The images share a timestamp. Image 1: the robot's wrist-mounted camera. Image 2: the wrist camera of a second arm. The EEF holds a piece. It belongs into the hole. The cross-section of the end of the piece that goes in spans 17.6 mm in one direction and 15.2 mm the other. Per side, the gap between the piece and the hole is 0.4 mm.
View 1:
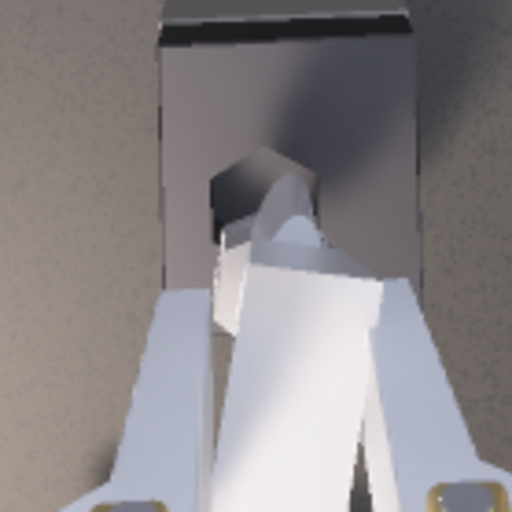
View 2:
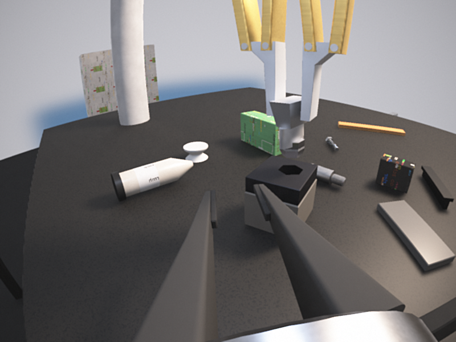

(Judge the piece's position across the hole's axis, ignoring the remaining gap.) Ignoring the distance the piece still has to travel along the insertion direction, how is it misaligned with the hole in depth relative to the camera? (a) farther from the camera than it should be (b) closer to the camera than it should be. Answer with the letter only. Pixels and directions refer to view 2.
a

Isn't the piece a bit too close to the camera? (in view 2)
No

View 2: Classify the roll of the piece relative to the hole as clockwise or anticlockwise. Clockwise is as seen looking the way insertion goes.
clockwise

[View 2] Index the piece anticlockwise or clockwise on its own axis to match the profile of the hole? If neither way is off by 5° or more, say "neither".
anticlockwise

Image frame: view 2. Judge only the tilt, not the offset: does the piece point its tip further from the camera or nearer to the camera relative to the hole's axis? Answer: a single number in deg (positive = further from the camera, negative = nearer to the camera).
-1

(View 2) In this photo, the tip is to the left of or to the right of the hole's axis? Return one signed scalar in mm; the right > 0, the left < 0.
0.0

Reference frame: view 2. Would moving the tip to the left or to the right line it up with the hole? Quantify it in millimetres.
0.0 mm

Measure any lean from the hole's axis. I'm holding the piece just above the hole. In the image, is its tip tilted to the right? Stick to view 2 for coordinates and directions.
Yes

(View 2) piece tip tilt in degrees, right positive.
2
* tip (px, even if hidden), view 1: (270, 252)
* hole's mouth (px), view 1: (264, 208)
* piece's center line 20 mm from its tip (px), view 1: (280, 323)
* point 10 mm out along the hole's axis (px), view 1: (265, 237)
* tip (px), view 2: (291, 155)
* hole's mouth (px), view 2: (290, 169)
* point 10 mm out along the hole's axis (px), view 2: (291, 156)
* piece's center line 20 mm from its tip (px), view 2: (292, 127)
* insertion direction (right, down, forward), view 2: [0.04, 0.90, 0.43]
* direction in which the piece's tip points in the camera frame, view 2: [0.08, 0.91, 0.41]
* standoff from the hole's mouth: 10.4 mm
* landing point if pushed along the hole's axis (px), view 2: (290, 168)
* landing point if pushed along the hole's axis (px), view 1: (269, 221)
